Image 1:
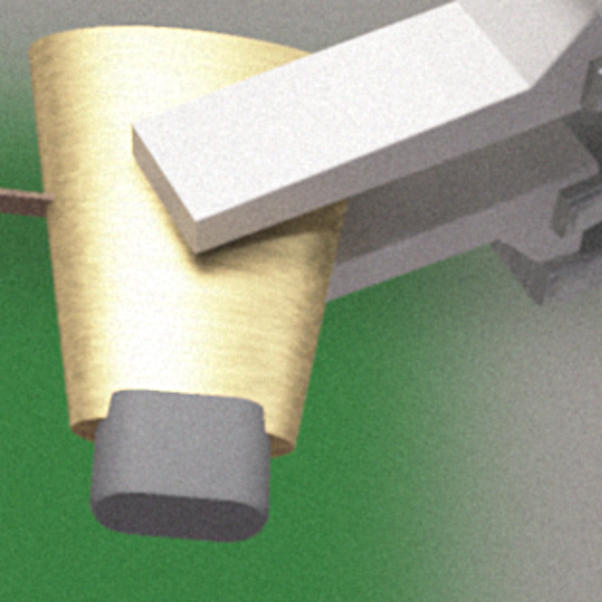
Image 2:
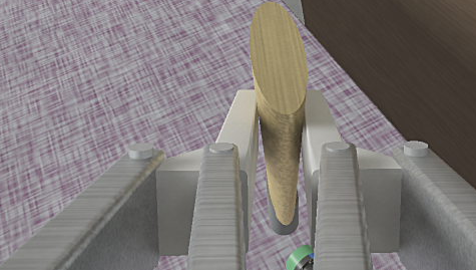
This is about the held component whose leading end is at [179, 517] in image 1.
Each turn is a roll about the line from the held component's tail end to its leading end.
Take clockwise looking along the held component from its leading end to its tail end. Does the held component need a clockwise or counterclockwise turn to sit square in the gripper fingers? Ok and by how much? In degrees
Counterclockwise, 6°
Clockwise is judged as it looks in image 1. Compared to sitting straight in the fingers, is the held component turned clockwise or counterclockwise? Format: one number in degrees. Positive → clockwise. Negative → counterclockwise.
6
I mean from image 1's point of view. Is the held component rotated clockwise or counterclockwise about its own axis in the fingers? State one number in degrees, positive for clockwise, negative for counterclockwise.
6
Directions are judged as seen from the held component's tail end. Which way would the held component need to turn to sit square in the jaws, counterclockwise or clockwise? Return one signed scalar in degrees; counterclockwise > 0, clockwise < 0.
-6
